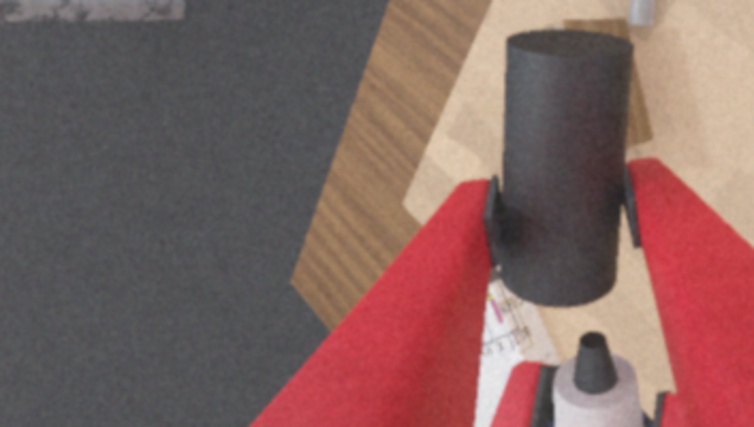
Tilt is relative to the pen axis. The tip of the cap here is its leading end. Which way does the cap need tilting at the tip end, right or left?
Right

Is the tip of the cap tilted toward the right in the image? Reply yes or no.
no

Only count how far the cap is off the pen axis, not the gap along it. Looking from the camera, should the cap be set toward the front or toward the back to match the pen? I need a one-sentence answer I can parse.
It should be set toward the front.

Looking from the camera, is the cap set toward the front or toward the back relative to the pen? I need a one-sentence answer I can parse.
It is set toward the back.

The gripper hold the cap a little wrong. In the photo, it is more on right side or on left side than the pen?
Left side
